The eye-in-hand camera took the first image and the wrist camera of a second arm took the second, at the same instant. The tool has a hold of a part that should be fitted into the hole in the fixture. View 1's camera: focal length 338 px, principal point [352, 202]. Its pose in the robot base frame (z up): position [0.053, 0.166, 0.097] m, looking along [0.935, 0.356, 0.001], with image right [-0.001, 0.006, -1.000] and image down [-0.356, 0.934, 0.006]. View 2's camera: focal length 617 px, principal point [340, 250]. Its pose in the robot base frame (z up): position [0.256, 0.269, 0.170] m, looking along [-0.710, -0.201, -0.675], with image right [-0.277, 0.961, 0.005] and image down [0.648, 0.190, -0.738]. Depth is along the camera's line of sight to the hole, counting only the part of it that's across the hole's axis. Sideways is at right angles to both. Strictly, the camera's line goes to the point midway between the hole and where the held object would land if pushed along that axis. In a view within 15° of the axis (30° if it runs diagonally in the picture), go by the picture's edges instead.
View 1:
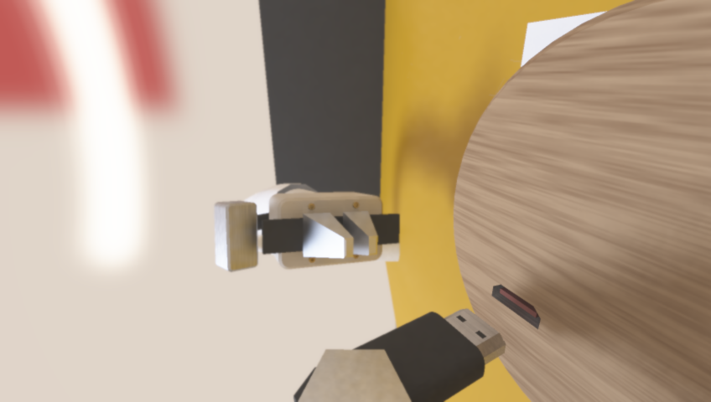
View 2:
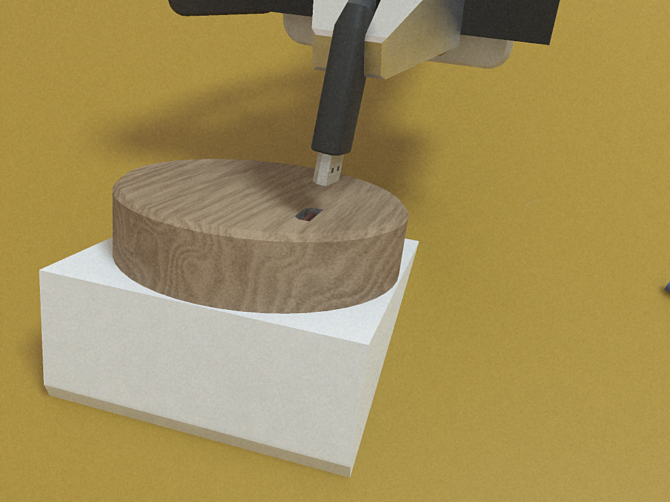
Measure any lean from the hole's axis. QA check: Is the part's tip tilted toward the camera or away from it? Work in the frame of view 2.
The tip is tilted 3.0° toward the camera.

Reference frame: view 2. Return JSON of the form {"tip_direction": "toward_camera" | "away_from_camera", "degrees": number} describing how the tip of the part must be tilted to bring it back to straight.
{"tip_direction": "away_from_camera", "degrees": 3.0}

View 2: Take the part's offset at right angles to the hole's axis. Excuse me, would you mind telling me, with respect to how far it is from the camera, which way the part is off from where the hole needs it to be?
Too near the camera

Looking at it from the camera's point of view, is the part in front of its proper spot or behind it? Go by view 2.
front

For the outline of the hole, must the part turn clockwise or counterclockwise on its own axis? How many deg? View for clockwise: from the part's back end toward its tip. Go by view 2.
Counterclockwise, 0.9°
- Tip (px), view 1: [482, 326]
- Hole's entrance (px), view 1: [514, 303]
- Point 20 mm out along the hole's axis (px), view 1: [452, 326]
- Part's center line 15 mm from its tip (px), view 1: [436, 352]
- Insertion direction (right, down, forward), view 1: [0.91, -0.15, 0.39]
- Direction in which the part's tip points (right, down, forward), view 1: [0.88, -0.24, 0.42]
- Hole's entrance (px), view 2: [308, 213]
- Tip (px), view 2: [324, 182]
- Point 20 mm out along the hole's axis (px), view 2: [315, 145]
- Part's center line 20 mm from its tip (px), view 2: [339, 111]
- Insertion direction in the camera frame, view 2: [-0.12, 0.94, 0.32]
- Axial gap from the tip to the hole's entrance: 10.1 mm
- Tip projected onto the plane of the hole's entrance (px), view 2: [321, 216]
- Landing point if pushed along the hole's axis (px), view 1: [512, 315]
